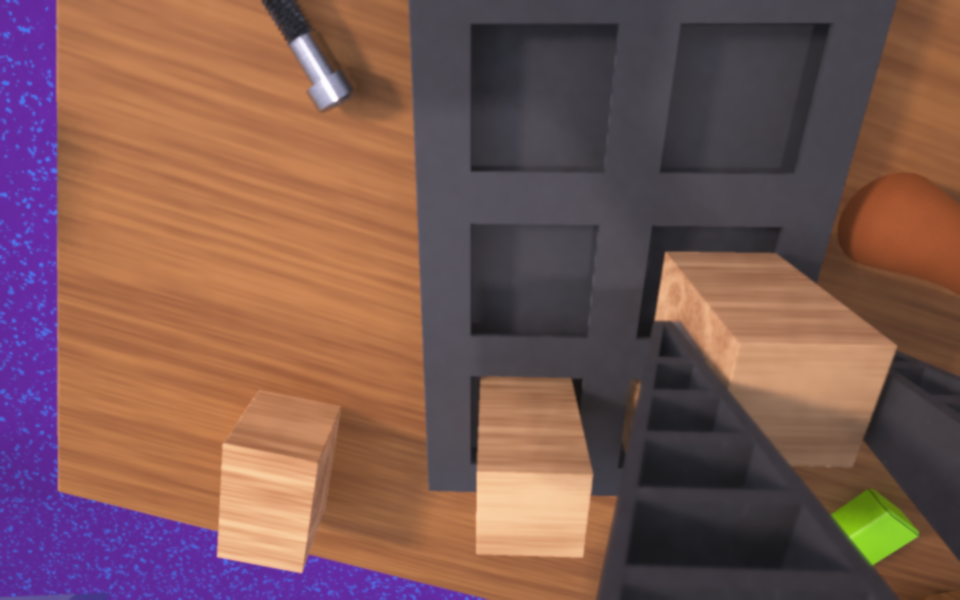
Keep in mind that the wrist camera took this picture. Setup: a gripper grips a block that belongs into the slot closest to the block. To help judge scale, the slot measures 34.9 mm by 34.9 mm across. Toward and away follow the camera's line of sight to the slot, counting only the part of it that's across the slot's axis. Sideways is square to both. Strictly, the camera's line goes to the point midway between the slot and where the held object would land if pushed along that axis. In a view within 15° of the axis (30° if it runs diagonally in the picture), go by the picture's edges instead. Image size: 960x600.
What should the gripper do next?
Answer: It's lined up and straight, so guide it straight in.
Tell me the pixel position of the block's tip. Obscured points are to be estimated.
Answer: [710, 301]
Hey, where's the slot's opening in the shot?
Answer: [706, 286]
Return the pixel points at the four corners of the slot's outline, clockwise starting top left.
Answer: [652, 225], [784, 227], [756, 341], [635, 339]
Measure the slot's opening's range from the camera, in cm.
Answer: 17.0 cm
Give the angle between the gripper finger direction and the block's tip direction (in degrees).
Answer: 0°
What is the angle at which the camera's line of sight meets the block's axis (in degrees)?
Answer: 32°
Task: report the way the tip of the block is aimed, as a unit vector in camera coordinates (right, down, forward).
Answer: [0.04, -0.42, 0.91]
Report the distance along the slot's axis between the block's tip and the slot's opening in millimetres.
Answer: 4.5 mm
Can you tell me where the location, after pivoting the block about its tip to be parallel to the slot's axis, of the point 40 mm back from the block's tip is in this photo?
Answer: [777, 382]
